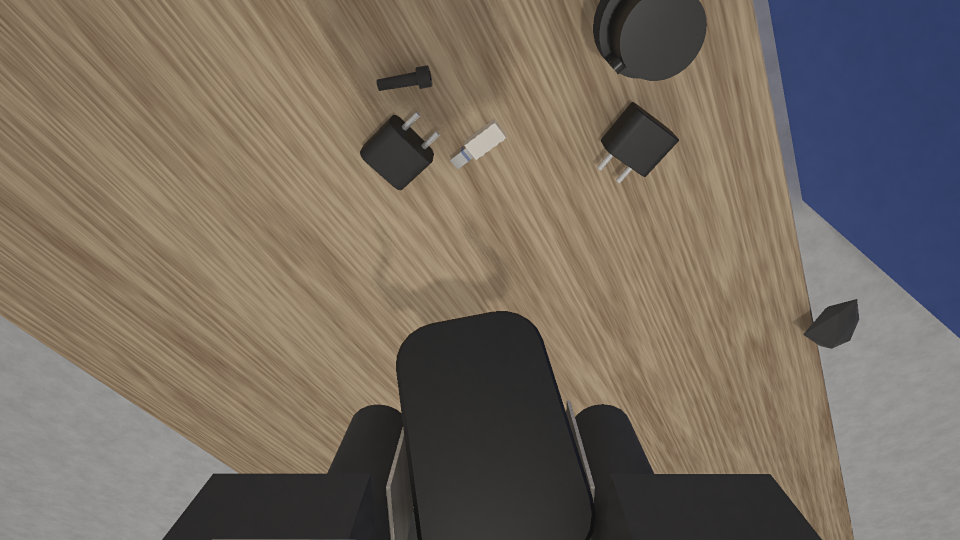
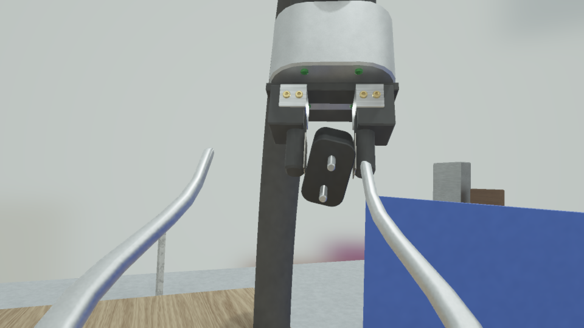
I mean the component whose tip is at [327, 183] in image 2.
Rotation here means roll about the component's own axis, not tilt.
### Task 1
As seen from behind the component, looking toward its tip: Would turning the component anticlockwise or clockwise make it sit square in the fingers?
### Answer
Clockwise

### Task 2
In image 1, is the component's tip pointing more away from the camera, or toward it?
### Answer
Away

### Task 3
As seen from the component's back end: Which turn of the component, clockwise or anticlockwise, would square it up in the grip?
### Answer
Clockwise

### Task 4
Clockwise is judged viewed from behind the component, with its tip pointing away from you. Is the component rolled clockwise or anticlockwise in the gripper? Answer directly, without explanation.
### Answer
Anticlockwise
